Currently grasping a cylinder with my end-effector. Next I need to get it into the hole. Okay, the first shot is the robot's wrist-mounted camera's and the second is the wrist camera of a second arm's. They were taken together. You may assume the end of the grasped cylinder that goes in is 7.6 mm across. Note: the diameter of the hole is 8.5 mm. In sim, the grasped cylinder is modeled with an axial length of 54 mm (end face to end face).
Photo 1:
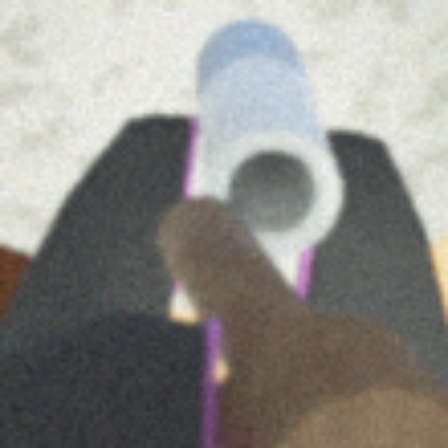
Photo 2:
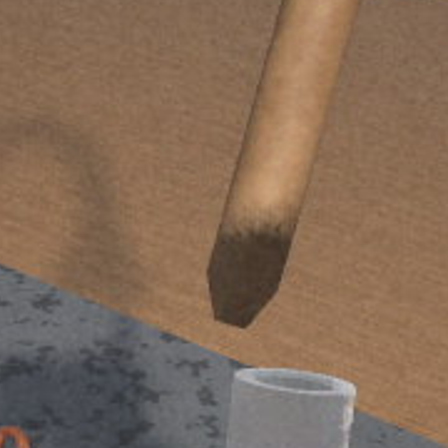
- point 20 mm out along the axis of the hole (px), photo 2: [320, 186]
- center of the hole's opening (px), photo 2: [295, 380]
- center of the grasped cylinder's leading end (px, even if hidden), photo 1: [191, 220]
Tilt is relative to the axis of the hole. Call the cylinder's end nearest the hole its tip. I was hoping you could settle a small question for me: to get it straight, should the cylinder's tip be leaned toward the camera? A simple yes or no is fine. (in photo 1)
Yes
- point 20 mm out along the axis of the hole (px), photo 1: [288, 282]
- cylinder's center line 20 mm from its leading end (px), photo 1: [240, 296]
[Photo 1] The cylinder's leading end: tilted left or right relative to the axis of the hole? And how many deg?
left, 10 deg
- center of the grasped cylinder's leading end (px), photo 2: [229, 324]
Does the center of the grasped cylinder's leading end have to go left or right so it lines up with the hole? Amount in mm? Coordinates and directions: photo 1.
right, 8 mm
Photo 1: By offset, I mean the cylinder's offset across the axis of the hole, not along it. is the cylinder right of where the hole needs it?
no
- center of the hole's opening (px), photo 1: [271, 194]
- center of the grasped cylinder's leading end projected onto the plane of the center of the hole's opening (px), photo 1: [190, 199]
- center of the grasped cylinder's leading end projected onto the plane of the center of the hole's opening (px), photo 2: [224, 375]
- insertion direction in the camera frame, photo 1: [-0.02, -0.31, 0.95]
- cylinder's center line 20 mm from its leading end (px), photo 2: [284, 131]
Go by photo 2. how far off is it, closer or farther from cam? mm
closer, 2 mm
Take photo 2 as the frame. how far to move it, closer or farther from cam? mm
farther, 2 mm
